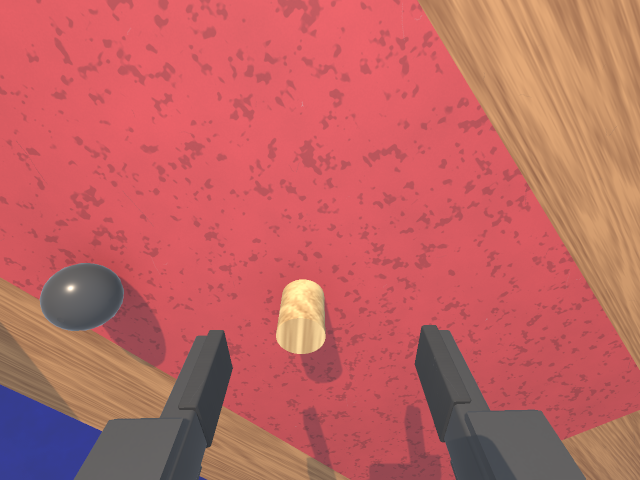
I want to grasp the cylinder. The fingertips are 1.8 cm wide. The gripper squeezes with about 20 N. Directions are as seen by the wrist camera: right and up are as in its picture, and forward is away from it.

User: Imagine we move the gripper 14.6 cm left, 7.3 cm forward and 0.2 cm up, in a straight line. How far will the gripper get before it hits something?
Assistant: About 10.3 cm

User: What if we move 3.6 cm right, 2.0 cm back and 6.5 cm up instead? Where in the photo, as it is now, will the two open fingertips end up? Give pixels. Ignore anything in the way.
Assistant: (322, 167) and (550, 162)

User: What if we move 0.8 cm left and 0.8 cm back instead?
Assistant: (201, 357) and (403, 352)
